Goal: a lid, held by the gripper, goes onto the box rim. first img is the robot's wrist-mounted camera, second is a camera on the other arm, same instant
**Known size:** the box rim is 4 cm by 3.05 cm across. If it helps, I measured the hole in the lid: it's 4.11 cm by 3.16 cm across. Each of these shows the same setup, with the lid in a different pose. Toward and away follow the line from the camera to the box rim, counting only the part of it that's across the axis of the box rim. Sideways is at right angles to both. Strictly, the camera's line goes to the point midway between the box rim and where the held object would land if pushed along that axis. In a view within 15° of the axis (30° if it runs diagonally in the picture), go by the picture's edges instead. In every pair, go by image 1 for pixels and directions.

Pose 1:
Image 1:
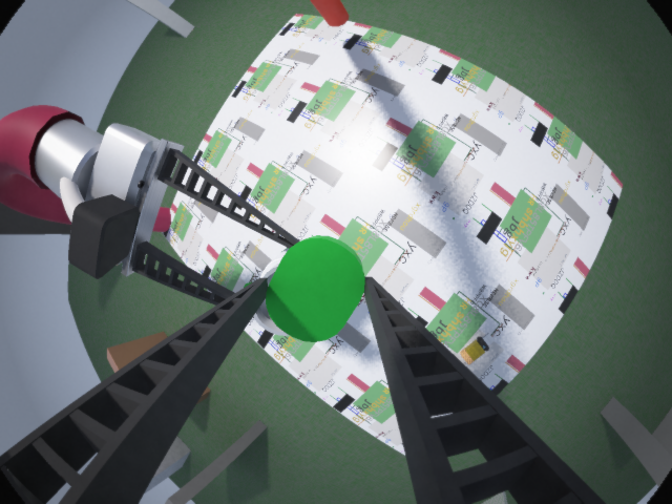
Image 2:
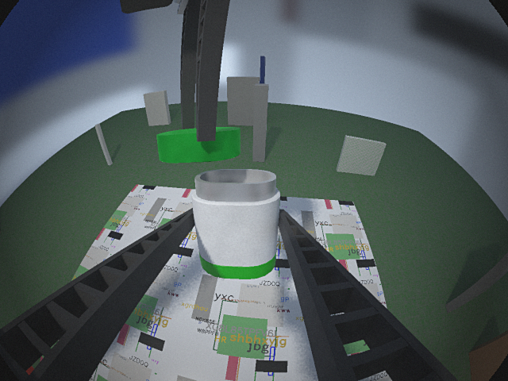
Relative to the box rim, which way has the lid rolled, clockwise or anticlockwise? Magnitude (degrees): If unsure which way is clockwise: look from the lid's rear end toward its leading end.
0 degrees

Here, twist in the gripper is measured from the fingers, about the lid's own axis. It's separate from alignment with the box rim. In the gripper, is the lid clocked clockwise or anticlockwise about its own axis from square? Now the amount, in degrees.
30 degrees clockwise

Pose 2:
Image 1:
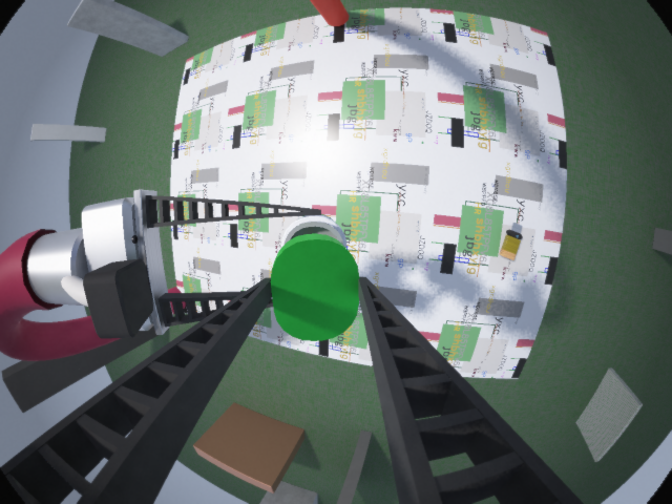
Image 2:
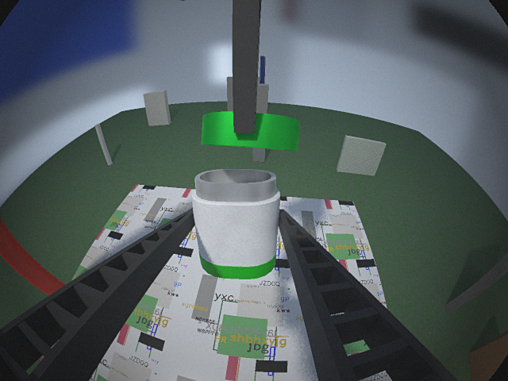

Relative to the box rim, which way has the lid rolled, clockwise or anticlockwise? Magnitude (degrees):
1 degree clockwise

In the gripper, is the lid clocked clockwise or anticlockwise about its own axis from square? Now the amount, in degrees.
0 degrees

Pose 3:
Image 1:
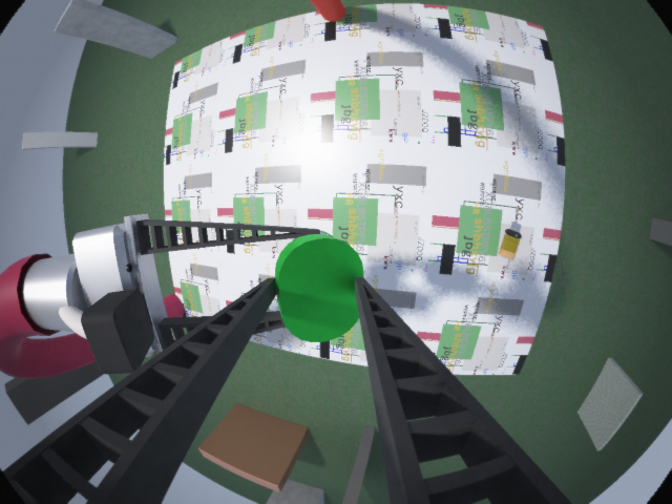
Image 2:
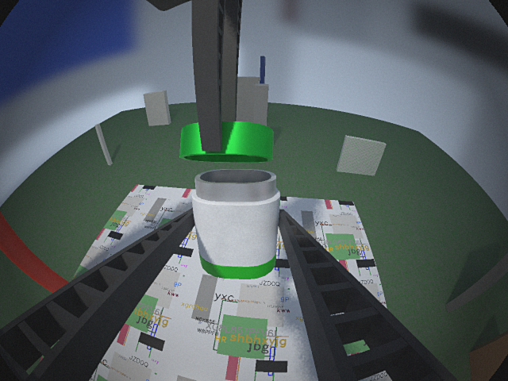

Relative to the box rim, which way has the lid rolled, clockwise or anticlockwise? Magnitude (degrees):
2 degrees clockwise

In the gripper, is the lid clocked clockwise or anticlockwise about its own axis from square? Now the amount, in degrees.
0 degrees

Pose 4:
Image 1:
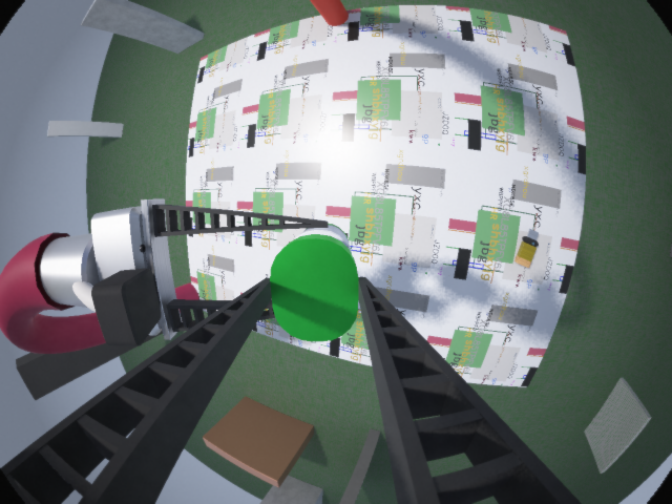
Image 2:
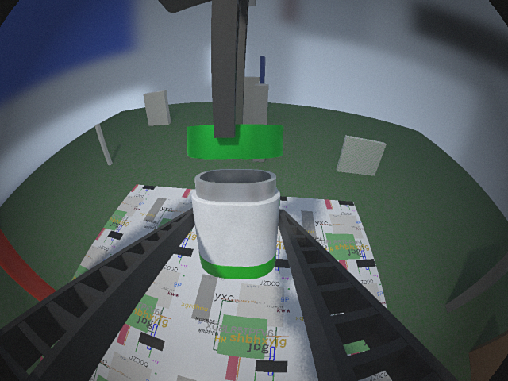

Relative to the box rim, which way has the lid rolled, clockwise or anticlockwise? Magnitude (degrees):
0 degrees

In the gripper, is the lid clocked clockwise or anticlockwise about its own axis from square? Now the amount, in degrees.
0 degrees

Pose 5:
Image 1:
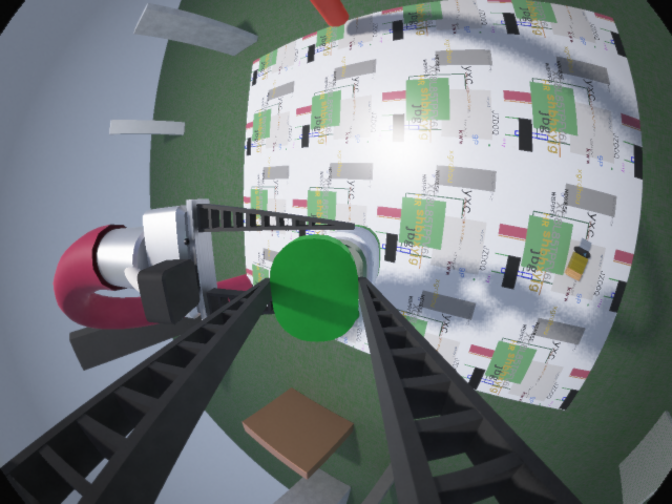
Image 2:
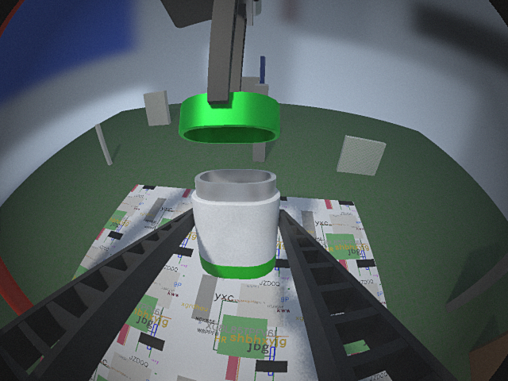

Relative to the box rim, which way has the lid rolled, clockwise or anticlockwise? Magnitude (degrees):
2 degrees anticlockwise

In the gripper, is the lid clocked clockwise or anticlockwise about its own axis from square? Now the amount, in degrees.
2 degrees anticlockwise
